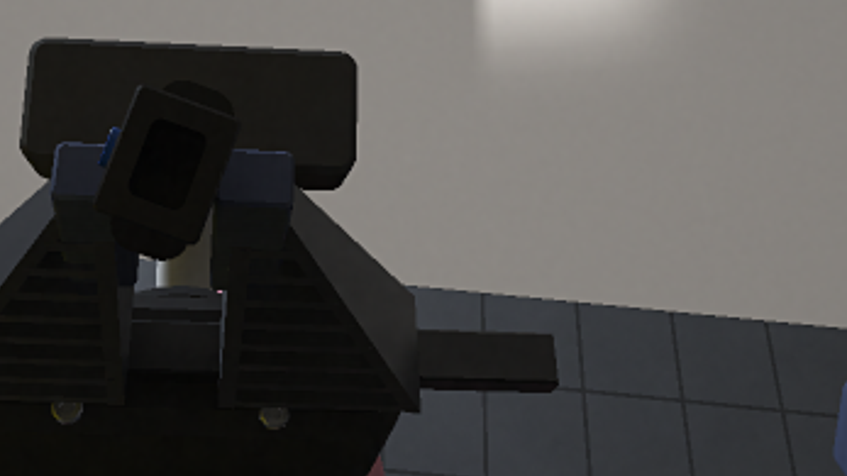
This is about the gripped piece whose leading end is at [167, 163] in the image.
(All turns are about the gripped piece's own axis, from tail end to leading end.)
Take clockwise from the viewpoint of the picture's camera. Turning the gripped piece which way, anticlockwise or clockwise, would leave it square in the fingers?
Anticlockwise
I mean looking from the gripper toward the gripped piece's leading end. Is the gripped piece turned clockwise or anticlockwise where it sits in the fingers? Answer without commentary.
Anticlockwise
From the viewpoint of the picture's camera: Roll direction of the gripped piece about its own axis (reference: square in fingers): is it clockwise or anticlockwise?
Clockwise
